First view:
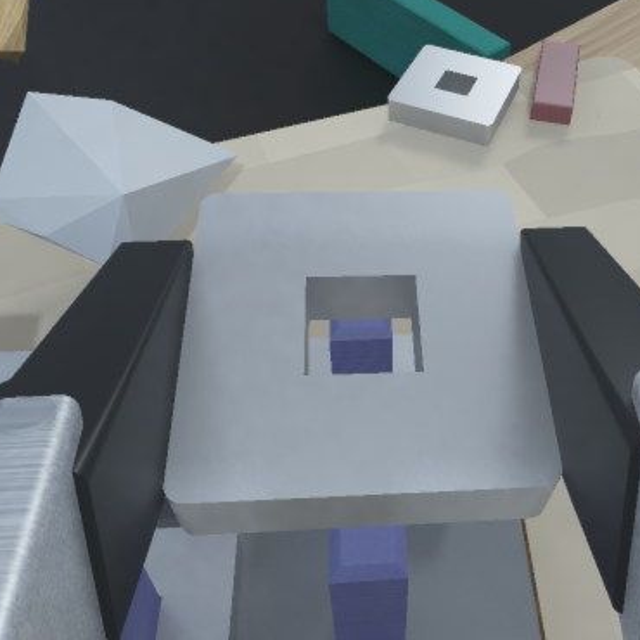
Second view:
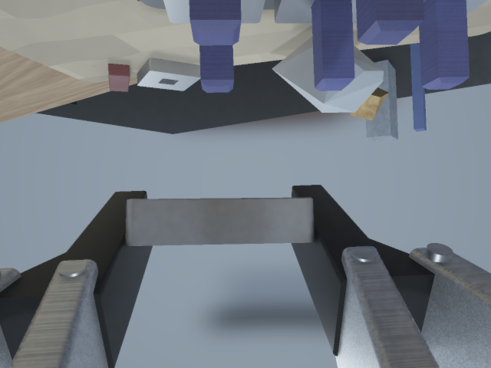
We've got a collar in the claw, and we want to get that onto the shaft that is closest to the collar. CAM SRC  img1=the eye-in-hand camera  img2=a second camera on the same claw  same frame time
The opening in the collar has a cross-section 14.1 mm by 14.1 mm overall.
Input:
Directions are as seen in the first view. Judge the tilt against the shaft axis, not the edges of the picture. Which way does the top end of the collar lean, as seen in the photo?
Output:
Right
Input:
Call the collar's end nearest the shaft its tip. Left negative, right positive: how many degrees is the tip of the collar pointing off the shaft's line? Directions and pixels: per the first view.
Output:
-2°
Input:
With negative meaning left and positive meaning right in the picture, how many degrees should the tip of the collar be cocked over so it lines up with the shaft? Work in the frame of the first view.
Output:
2°
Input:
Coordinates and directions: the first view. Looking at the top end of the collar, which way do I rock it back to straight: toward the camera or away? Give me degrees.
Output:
Away from the camera, 6°
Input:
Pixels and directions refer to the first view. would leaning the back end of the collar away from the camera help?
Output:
yes
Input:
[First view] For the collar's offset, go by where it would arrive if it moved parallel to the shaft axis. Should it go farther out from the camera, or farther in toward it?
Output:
Farther in toward the camera, 3.1 mm.
